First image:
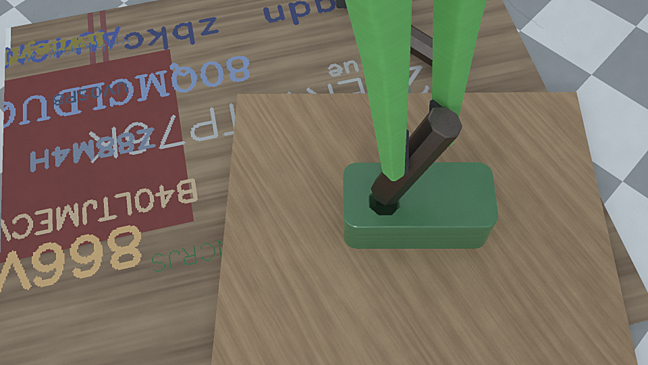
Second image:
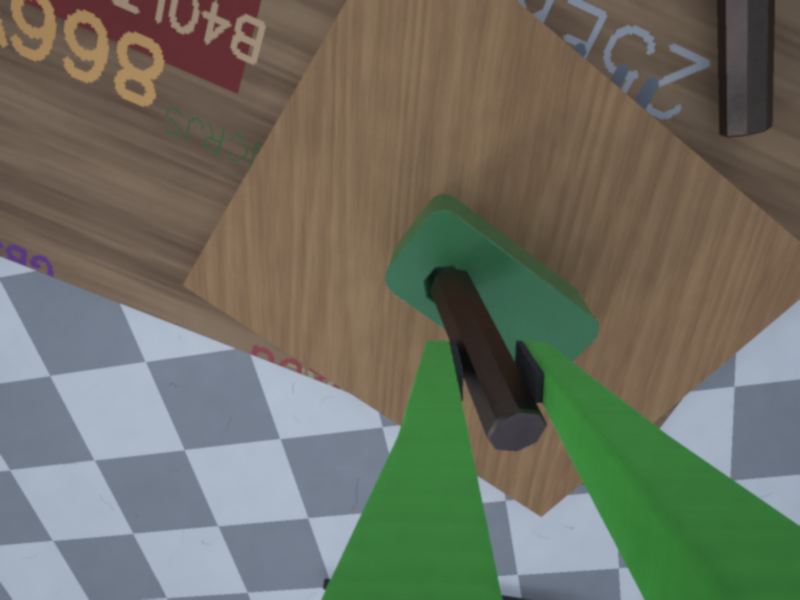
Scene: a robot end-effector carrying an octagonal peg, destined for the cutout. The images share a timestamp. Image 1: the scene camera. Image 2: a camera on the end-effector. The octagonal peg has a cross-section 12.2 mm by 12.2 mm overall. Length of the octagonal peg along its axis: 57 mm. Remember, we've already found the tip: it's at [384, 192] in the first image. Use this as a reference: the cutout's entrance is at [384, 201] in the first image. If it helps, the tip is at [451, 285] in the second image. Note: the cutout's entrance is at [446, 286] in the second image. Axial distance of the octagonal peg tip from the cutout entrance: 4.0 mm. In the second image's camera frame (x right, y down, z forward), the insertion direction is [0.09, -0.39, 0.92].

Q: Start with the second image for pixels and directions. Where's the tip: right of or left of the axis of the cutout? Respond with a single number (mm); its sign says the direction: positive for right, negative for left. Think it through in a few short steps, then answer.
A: Tip at [451, 285], cutout at [446, 286]
Gap along the axis ≈ 4.0 mm
Pushed straight in, it lands at [451, 281]
Its miss has a component of 4.9 px right
Scale that way ≈ 3.28 px/mm
Offset = 4.9 / 3.28 = 1.5 mm
Answer: 1.5
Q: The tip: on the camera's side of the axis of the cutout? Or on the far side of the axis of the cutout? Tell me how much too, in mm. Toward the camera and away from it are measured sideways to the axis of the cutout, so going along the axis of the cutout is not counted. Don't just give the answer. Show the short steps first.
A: The second image: tip at [451, 285], cutout at [446, 286]
The first image: tip at [384, 192], cutout at [384, 201]
Let g be the gap along the axis, d the offset away from the second image's camera, and s the offset to the right in the second image
s ≈ 1.5 mm
In the second image it looks -0.3 mm out along the axis: 0.37 g + 0.93 d - 0.01 s = -0.3
In the first image it looks 3.9 mm out along the axis: 0.45 g - 0.62 d + 0.65 s = 3.9
Solving: g = 3.9 mm, d = -1.9 mm
Answer: Camera's side, 1.9 mm
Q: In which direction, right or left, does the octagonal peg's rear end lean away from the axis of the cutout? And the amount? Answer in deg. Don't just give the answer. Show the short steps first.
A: Tip at [451, 285]
50 mm back along its center line: [506, 407]
If it were straight, that would be at [452, 373]
The difference has a component of 56.2 px right
At about 4.73 px/mm, that's 56.2 / 4.73 = 11.9 mm
Its rear end leans asin(11.9 / 50) = 14° that way, so its tip points left
Answer: Right, 14 degrees
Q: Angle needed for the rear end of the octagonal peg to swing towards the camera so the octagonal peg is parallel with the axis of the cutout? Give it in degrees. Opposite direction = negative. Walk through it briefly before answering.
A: Tip at [451, 285]
50 mm back along its center line: [506, 407]
If it were straight, that would be at [452, 373]
The difference has a component of 39.7 px away from the camera
At about 3.99 px/mm, that's 39.7 / 3.99 = 9.9 mm
Its rear end leans asin(9.9 / 50) = 11° that way, so its tip points towards the camera
Answer: 11
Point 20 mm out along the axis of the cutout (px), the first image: [387, 178]
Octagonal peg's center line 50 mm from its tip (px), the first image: [436, 131]
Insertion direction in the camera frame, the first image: [0.02, 0.47, 0.88]
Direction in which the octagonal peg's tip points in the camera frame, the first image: [-0.29, 0.44, 0.85]
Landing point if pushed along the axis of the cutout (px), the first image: [384, 196]
